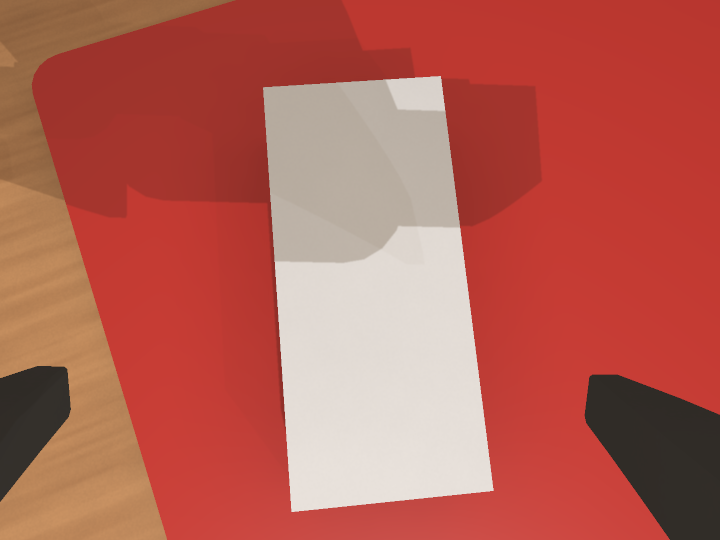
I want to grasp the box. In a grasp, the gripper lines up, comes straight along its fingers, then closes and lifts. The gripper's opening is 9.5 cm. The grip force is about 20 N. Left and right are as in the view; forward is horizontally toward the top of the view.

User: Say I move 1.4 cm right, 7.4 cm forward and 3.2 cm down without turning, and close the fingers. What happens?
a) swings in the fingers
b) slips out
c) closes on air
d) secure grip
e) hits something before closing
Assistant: c

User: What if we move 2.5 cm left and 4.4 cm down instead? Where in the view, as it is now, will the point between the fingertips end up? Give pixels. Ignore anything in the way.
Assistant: [231, 393]

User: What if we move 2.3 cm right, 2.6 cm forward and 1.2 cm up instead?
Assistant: [466, 238]
